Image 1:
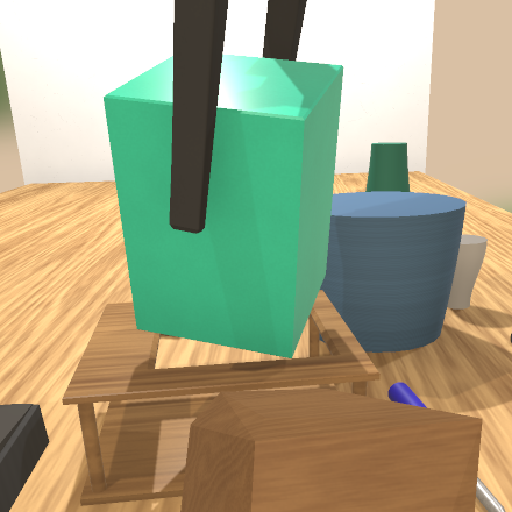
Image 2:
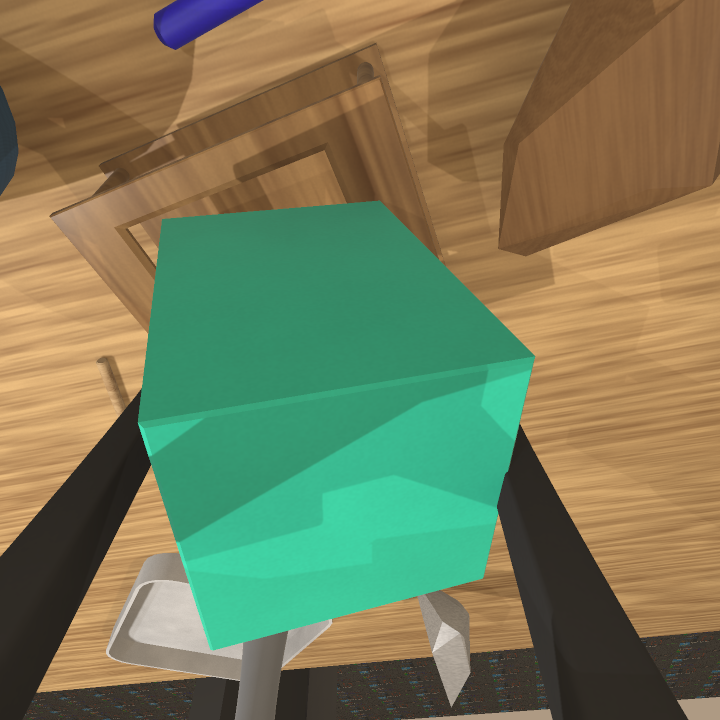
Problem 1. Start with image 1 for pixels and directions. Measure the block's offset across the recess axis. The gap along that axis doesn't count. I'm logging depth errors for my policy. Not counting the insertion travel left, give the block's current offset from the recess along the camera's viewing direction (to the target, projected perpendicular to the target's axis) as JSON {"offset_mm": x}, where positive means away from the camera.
{"offset_mm": -5.9}
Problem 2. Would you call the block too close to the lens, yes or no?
Yes
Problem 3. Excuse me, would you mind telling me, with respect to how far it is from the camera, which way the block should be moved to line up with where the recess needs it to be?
Farther from the camera
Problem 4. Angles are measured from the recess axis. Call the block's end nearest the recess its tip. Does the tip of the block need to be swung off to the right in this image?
Yes.
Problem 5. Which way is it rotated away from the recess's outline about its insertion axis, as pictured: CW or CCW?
CW
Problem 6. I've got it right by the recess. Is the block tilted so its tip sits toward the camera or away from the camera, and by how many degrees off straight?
Tip away from the camera, 17°
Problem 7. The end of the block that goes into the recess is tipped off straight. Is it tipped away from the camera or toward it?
away
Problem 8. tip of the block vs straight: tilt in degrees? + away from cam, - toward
+17°
